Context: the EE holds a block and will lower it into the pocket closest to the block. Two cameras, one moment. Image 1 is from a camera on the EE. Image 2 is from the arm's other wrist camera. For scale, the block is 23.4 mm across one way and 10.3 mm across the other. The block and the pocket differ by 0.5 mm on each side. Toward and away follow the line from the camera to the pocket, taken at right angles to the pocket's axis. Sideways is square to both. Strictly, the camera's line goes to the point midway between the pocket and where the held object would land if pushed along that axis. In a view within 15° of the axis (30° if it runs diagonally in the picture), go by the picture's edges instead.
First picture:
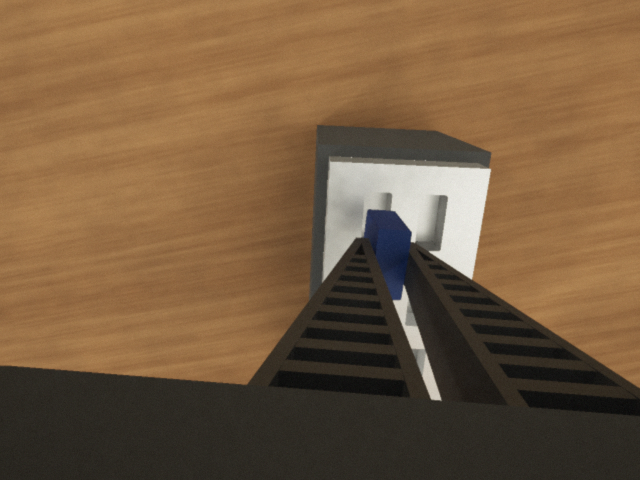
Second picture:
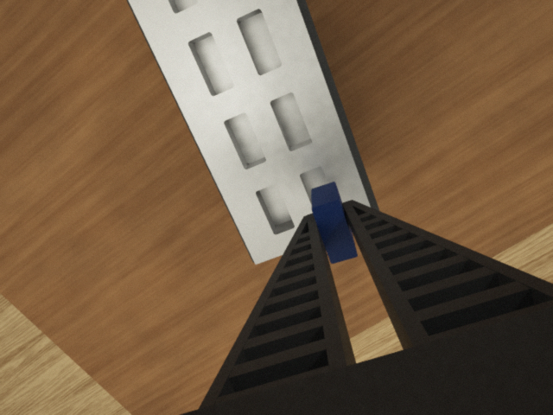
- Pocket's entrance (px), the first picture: [376, 221]
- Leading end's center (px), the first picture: [377, 241]
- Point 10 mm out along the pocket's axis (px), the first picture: [379, 228]
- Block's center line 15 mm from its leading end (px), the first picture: [385, 257]
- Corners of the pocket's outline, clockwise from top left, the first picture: [365, 191], [392, 192], [386, 249], [360, 248]
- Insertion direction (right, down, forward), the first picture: [-0.01, -0.33, 0.94]
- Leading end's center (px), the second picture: [331, 210]
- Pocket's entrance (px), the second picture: [319, 193]
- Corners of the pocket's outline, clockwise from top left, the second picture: [298, 174], [321, 165], [339, 211], [317, 219]
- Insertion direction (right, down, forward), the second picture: [0.03, -0.33, 0.94]
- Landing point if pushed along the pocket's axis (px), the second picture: [325, 191]
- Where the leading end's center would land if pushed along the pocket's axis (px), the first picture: [368, 219]

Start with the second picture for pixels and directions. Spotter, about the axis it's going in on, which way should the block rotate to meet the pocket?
Counterclockwise

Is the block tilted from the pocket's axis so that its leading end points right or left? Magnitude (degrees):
3.0° right

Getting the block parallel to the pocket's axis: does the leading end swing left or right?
Left

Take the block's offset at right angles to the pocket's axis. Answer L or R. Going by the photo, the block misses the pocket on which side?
R

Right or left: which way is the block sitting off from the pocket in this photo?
right

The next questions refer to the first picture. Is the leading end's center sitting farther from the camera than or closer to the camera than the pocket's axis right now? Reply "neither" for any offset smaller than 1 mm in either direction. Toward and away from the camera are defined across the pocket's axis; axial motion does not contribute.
Closer

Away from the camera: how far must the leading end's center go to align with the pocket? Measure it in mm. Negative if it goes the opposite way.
+1.8
